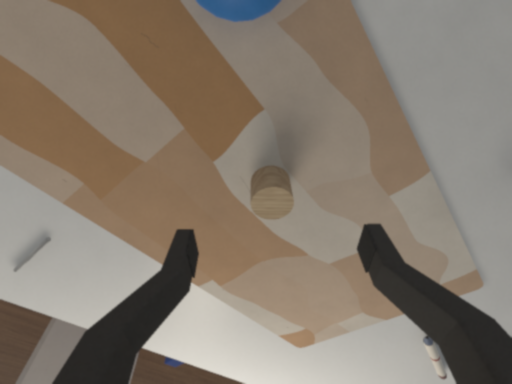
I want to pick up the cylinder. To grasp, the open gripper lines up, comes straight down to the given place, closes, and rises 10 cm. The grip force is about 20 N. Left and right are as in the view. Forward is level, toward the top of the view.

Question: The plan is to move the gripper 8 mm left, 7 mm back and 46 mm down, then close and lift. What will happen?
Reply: It's held firmly, and lifts cleanly.

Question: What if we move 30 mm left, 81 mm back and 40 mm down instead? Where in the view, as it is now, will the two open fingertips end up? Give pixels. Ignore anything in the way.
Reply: (178, 273) and (280, 270)

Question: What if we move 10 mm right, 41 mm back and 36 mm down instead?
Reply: (228, 241) and (344, 238)
